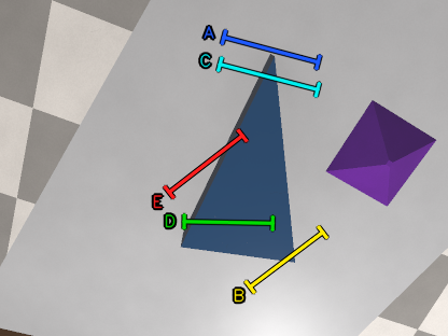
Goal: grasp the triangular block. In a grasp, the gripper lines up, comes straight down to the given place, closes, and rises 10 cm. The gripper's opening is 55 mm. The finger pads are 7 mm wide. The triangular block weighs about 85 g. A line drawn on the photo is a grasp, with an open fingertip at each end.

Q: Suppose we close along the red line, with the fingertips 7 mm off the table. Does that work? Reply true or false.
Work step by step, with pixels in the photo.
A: Open fingertips: [169, 192] and [242, 135]
Way in: a finger hits the triangular block at [252, 123].
Answer: false
